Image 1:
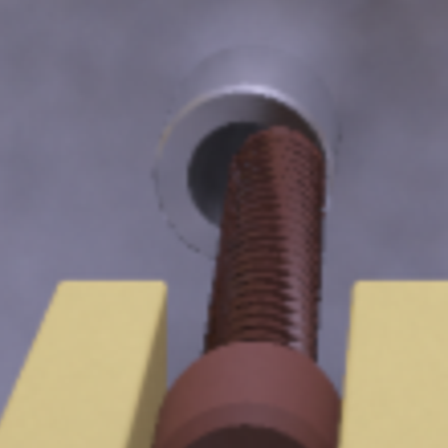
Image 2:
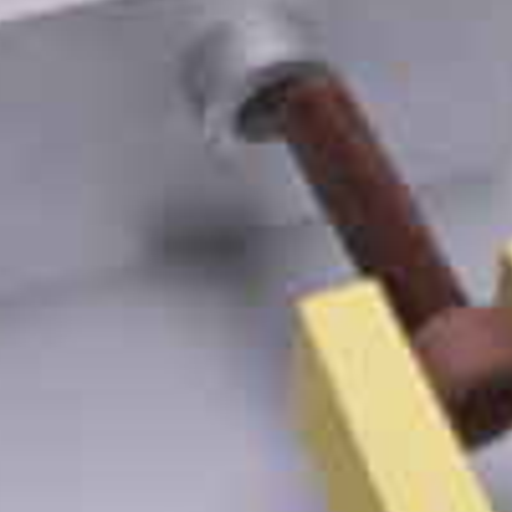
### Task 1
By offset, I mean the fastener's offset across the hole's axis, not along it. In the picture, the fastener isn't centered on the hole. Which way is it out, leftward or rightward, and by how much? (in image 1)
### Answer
Rightward, 3 mm

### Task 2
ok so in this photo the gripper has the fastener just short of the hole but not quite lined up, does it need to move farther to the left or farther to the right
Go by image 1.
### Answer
farther to the left

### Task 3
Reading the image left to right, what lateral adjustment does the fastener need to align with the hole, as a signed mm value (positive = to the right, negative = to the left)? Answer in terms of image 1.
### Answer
-3 mm

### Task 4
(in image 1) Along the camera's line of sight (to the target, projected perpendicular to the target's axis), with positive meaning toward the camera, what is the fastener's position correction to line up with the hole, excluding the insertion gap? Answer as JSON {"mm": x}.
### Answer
{"mm": -2}

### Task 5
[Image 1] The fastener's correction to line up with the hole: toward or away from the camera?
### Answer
Away

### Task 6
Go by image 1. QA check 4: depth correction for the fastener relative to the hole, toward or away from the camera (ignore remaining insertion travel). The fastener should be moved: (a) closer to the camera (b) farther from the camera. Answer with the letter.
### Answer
b

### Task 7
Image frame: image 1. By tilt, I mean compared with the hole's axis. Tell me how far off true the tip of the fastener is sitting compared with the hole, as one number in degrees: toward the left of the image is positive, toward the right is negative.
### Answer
2°

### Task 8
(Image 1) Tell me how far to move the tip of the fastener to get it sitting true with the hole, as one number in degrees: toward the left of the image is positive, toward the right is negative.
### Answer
-2°

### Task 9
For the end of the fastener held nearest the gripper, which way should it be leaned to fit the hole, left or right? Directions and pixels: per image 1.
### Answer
left
